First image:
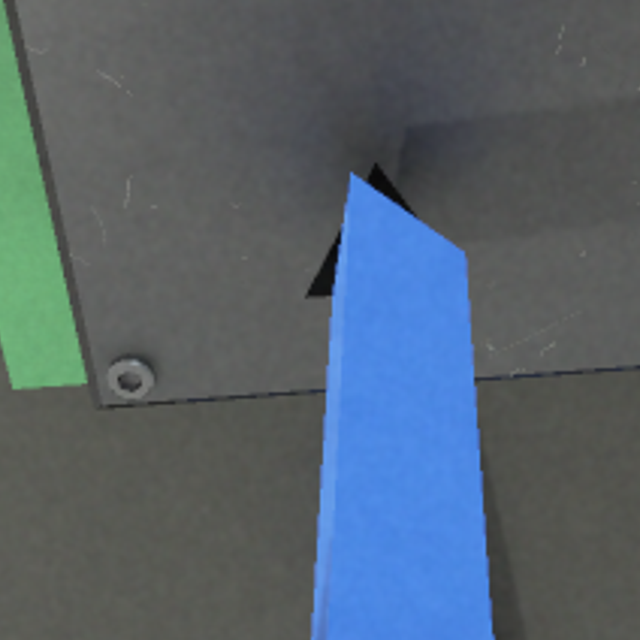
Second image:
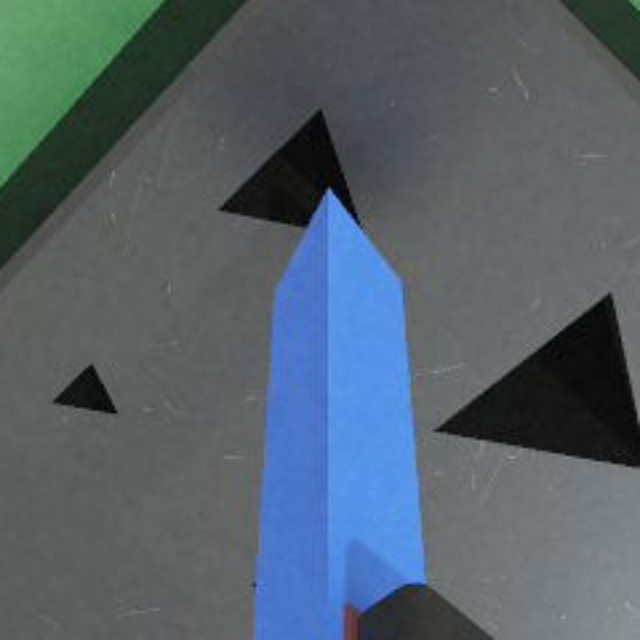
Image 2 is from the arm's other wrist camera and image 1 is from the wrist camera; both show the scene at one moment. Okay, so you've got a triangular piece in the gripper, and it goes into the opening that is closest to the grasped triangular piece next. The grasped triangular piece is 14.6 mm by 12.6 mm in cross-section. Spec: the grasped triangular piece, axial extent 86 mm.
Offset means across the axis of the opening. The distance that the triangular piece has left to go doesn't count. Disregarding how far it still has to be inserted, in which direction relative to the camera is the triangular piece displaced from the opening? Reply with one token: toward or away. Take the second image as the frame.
away
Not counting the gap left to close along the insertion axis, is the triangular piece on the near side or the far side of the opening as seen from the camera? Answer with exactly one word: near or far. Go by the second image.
far
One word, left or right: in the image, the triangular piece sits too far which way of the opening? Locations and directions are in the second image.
right
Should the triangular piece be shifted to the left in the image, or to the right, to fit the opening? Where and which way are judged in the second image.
It should be shifted to the left.
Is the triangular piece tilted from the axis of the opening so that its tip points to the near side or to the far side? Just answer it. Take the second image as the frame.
far side
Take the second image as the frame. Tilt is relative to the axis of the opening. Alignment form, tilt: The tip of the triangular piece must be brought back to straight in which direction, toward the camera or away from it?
The tip must be brought back 3° toward the camera.
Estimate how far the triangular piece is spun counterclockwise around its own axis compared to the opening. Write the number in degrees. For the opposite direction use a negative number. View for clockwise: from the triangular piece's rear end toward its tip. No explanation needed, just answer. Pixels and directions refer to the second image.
18
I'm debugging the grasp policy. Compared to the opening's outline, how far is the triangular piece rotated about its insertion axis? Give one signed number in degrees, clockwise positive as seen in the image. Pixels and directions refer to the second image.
-18°
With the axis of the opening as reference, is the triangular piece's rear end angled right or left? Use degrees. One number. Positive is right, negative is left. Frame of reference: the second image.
0
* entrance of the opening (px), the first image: [382, 250]
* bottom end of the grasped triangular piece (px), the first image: [382, 242]
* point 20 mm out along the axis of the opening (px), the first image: [388, 350]
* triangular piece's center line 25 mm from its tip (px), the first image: [381, 387]
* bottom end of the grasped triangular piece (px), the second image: [334, 254]
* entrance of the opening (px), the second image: [301, 187]
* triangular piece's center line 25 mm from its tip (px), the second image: [335, 381]
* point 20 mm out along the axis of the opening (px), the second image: [297, 283]
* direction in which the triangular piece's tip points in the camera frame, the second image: [0.00, -0.60, 0.80]
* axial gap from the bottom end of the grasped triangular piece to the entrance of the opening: 0.8 cm
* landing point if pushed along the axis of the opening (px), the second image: [334, 216]
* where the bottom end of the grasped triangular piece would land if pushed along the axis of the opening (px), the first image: [380, 204]
